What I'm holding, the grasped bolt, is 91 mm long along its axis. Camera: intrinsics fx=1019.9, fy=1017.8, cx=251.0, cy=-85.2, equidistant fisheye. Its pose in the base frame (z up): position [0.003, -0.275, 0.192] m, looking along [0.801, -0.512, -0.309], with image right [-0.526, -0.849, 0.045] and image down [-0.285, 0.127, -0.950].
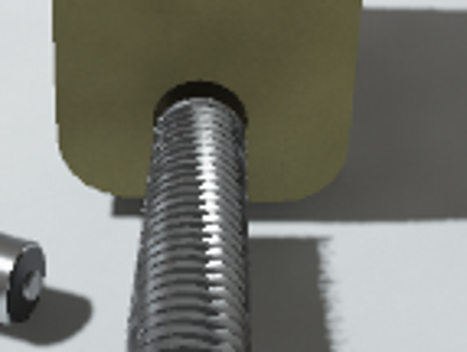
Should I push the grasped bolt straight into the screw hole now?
Yes. It's lined up and straight, so guide it straight in.
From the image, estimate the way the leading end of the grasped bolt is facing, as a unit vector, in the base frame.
[0.86, -0.51, 0.00]
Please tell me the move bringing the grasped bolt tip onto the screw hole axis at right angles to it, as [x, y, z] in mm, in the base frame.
[0.0, 0.0, 0.2]
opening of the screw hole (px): (200, 122)
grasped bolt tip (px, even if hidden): (199, 135)
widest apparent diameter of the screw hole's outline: 94 px
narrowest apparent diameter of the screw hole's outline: 81 px
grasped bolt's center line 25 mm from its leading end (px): (195, 219)
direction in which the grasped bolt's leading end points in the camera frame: [-0.02, -0.31, 0.95]
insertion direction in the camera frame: [-0.02, -0.31, 0.95]
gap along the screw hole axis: 5 mm
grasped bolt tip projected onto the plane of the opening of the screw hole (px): (200, 122)
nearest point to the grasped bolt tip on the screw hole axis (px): (199, 135)
